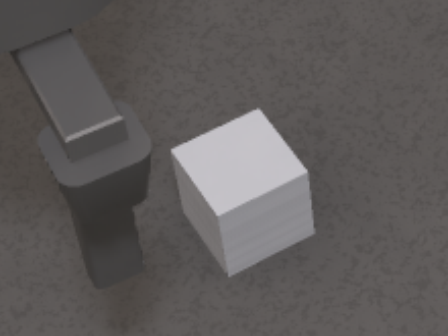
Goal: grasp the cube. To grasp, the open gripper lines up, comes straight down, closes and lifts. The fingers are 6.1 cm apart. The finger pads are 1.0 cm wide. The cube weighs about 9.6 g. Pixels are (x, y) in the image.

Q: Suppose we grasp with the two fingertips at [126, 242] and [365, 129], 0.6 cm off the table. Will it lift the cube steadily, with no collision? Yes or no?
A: Yes
